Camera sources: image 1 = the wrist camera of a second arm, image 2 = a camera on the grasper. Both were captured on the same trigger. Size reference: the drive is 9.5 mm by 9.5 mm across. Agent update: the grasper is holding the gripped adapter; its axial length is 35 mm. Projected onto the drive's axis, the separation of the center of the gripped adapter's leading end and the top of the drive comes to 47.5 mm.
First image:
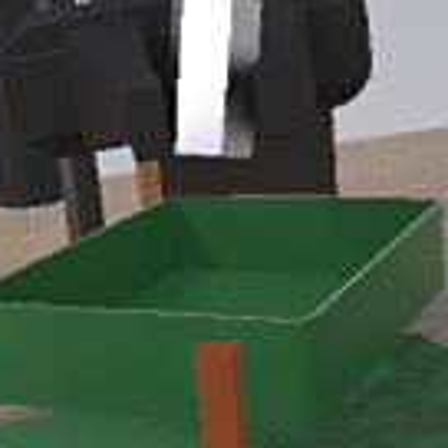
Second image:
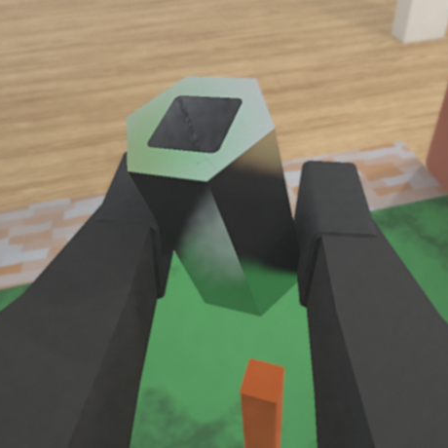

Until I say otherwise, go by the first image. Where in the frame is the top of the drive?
[216, 348]
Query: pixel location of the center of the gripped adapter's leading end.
[207, 155]
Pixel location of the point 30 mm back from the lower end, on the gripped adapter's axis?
[215, 22]
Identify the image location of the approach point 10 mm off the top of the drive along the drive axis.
[213, 310]
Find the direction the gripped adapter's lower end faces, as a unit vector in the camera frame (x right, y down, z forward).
[-0.07, 0.97, 0.21]
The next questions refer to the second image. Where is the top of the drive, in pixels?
[262, 379]
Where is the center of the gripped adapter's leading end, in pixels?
[248, 265]
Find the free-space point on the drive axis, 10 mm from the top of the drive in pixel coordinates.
[262, 359]
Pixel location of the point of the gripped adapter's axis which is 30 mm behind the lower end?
[205, 150]
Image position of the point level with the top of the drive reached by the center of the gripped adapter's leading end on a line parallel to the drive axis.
[253, 386]
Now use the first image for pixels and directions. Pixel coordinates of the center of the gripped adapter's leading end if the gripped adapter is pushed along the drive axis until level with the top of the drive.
[225, 345]
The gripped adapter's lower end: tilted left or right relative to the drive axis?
left
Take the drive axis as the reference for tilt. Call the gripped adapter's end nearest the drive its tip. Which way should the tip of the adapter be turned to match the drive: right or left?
Right
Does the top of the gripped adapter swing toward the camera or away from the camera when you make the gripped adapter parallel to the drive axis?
toward
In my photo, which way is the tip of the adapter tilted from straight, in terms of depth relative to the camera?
Toward the camera
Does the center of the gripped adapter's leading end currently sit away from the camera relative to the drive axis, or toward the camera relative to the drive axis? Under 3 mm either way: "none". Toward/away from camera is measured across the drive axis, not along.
none
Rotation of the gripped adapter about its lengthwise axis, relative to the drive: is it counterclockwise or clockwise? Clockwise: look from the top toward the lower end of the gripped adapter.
clockwise
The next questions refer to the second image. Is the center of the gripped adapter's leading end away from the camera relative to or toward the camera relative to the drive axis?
toward
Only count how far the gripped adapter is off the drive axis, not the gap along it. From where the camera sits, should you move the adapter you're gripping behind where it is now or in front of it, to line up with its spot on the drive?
Behind
